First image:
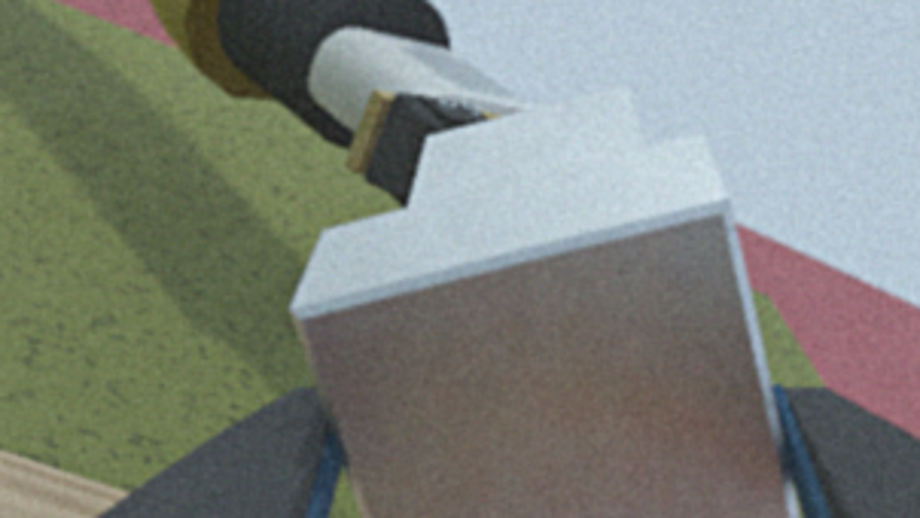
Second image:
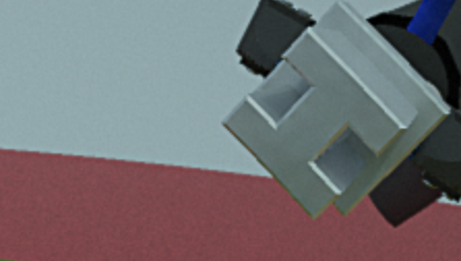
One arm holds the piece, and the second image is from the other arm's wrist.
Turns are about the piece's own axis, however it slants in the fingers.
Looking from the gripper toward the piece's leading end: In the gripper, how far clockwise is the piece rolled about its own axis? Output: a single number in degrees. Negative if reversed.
-15

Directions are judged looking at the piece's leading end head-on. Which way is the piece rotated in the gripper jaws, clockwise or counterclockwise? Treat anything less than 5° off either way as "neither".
clockwise

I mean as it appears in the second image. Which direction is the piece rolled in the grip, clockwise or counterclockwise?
clockwise
